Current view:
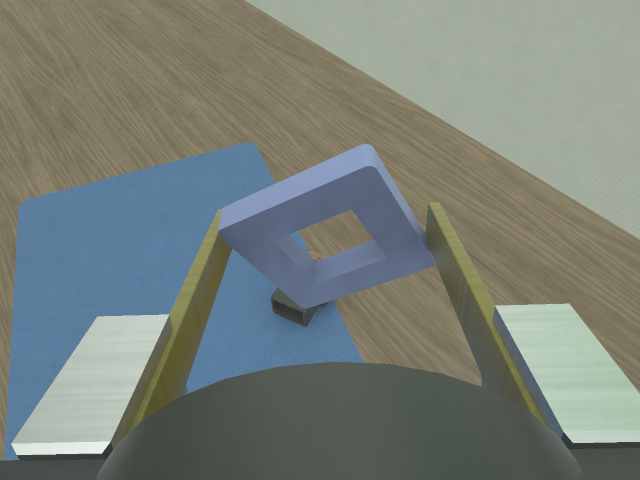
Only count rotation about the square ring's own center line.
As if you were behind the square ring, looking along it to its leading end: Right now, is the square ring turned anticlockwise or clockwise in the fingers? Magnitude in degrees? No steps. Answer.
27° anticlockwise
